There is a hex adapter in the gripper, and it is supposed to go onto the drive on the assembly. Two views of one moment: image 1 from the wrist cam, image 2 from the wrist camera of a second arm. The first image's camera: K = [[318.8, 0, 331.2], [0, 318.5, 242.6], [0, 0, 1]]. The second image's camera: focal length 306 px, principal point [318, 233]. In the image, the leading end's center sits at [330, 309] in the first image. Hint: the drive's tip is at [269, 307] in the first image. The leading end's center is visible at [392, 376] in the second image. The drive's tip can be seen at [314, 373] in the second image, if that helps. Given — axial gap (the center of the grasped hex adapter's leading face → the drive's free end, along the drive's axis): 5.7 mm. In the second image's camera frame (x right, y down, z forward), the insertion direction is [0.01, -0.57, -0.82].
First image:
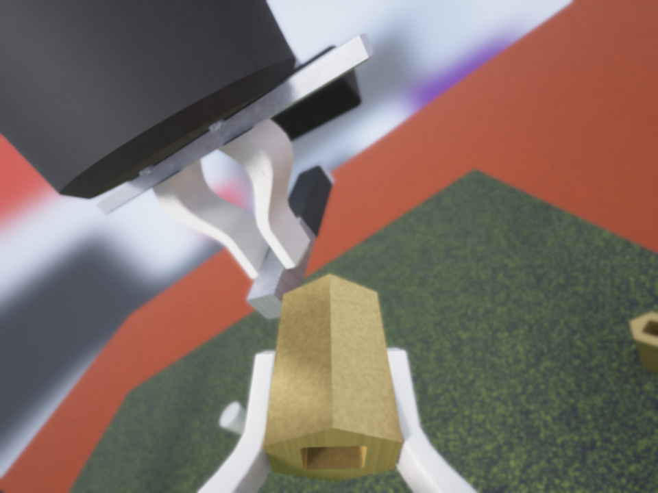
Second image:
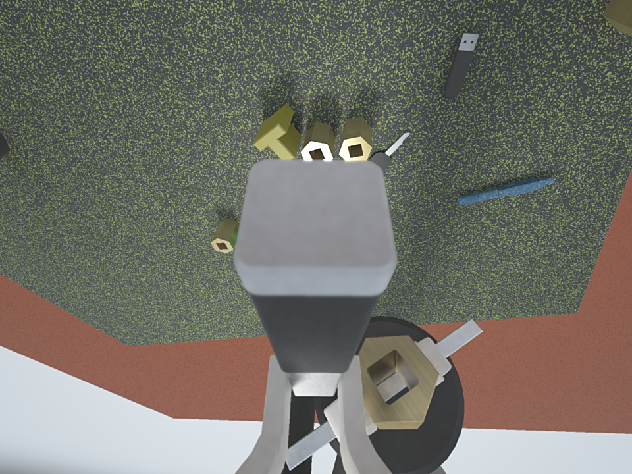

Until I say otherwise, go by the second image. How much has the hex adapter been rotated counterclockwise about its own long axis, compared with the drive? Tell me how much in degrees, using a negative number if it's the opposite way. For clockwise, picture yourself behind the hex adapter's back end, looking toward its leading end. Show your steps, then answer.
Across its leading end, its midline runs from [359, 399] to [423, 353]
Matched to the drive, that would run from [352, 377] to [433, 374]
So it's rolled about 30° clockwise
Answer: -30
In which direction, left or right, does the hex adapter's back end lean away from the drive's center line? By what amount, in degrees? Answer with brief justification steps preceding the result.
Leading end at [392, 376]
30 mm back along its center line: [393, 389]
If it were straight, that would be at [377, 389]
The difference has a component of 15.8 px right
At about 2.39 px/mm, that's 15.8 / 2.39 = 6.6 mm
Its back end leans asin(6.6 / 30) = 13° that way, so its leading end points left
Answer: right, 13°
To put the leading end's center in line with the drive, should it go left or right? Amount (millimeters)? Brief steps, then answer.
Leading end at [392, 376], drive at [314, 373]
Gap along the axis ≈ 5.7 mm
Pushed straight on, it lands at [395, 372]
Its miss has a component of 81.3 px right
Scale that way ≈ 3.1 px/mm
Offset = 81.3 / 3.1 = 26.2 mm
Answer: left, 26.2 mm
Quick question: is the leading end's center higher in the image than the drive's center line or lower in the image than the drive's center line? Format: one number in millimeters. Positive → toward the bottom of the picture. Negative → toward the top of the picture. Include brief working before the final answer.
Leading end at [392, 376], drive at [314, 373]
Gap along the axis ≈ 5.7 mm
Pushed straight on, it lands at [395, 372]
Its miss has a component of 1.5 px toward the top of the picture
Scale that way ≈ 3.36 px/mm
Offset = 1.5 / 3.36 = 0.4 mm
Answer: -0.4
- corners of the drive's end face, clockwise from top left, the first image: [245, 300], [272, 293], [294, 314], [267, 319]
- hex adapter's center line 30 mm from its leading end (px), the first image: [332, 413]
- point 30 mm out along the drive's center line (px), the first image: [238, 395]
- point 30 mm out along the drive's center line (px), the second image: [314, 388]
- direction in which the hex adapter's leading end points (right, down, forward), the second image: [-0.21, -0.56, -0.80]
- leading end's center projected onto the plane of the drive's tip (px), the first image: [333, 294]
